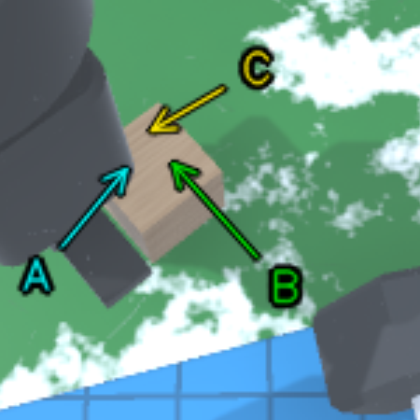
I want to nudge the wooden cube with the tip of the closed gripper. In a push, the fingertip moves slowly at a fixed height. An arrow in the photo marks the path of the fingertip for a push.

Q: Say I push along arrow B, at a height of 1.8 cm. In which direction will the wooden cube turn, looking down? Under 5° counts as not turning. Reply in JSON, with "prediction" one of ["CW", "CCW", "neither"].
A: {"prediction": "CCW"}
